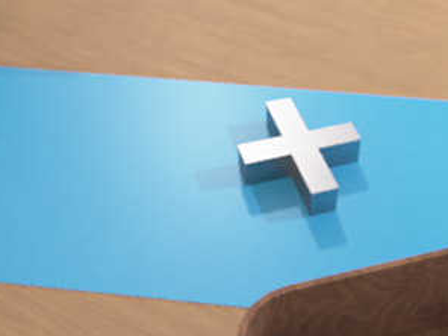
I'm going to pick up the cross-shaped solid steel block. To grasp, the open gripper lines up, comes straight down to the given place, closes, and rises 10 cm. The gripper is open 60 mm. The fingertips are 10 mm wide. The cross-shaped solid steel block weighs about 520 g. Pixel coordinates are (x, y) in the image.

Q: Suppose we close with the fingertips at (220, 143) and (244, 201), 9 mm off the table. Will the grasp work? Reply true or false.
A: false
